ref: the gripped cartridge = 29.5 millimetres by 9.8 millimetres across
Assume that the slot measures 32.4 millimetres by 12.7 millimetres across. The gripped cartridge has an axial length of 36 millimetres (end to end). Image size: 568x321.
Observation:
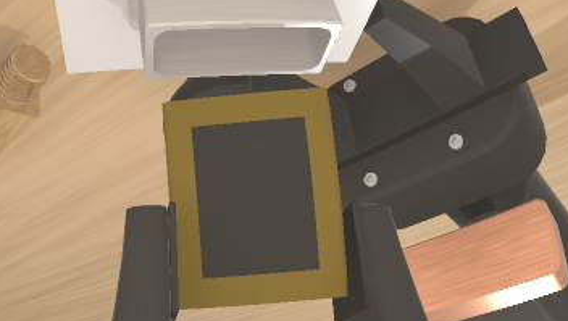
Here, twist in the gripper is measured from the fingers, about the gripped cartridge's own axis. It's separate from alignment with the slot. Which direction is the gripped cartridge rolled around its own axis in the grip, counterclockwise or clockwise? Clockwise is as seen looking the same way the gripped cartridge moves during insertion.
counterclockwise
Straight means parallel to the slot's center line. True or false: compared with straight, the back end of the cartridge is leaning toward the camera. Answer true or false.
false
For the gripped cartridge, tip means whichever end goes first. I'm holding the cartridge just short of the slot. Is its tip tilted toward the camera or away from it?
Toward the camera.
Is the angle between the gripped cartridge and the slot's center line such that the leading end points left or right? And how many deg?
right, 6 degrees
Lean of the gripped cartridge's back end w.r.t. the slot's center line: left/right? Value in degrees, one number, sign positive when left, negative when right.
+6
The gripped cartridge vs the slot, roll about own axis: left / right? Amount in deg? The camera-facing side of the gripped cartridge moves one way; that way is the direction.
left, 12 degrees
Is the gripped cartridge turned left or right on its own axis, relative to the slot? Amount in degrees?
left, 12 degrees
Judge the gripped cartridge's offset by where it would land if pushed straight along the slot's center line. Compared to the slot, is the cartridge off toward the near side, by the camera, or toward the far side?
Toward the far side, 6 mm.
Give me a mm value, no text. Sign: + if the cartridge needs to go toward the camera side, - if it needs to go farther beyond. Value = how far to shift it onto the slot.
6
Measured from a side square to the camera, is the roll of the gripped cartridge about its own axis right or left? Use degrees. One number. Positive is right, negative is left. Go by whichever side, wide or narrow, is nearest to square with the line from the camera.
+2
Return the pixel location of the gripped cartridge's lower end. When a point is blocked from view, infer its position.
[244, 101]
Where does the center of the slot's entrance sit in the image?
[242, 51]
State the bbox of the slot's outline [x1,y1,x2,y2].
[152, 27, 335, 76]
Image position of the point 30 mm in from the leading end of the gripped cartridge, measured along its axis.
[259, 267]
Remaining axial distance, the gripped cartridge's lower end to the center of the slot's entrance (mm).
7 mm
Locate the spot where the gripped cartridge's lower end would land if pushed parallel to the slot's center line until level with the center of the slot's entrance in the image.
[237, 70]
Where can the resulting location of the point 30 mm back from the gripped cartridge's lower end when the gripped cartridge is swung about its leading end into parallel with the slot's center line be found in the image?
[275, 259]
